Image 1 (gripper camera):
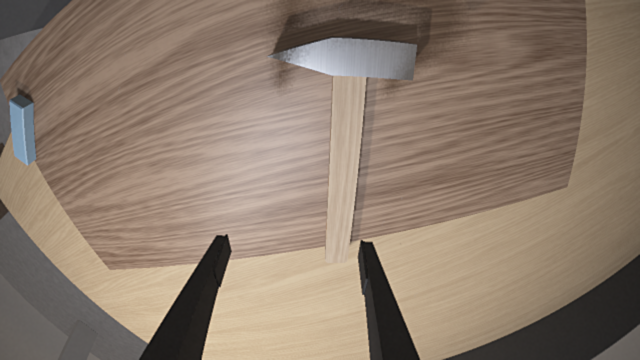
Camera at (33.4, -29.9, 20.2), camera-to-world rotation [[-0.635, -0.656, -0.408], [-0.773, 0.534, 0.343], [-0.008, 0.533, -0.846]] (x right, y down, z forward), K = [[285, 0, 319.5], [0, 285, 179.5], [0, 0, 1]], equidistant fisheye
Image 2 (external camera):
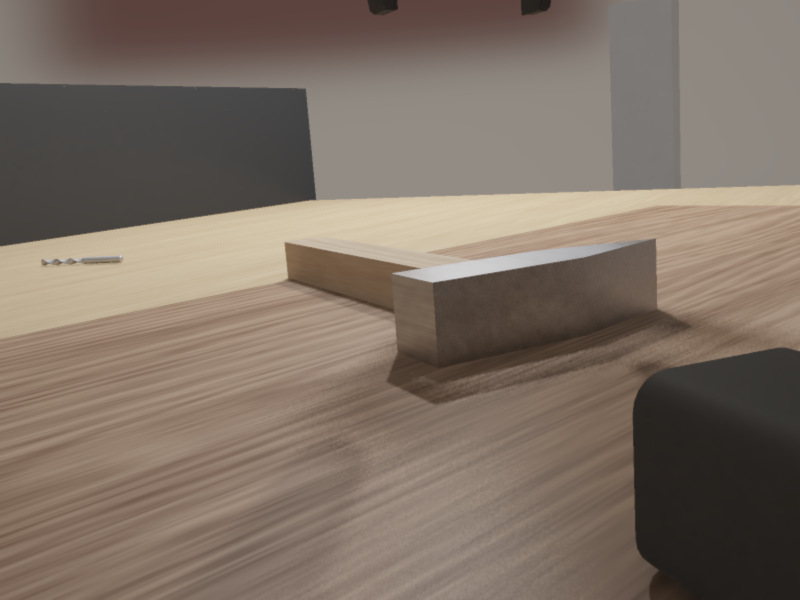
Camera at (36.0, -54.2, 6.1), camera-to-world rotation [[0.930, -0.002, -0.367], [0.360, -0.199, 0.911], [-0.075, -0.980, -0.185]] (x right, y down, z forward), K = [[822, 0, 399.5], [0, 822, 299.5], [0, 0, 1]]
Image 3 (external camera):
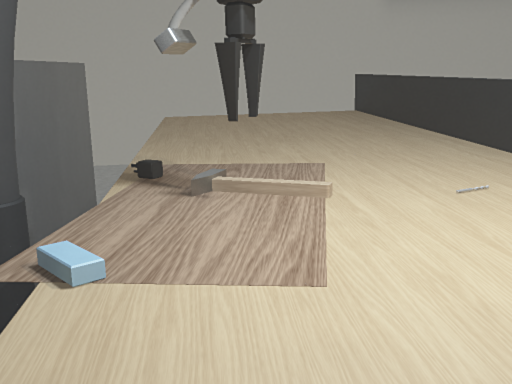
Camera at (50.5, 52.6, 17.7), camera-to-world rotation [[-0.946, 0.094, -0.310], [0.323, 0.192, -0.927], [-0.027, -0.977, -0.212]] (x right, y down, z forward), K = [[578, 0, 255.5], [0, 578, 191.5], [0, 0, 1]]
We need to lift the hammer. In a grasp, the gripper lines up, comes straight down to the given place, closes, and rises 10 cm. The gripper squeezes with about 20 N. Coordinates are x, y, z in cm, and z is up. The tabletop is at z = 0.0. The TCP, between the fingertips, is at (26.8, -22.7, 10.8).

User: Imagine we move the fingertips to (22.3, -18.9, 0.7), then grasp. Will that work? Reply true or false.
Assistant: false

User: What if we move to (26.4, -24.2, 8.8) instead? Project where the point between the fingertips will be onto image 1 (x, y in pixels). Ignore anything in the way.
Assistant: (321, 210)

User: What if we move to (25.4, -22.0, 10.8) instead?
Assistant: (302, 267)

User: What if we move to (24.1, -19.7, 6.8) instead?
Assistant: (292, 245)

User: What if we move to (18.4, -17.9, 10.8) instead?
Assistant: (325, 337)
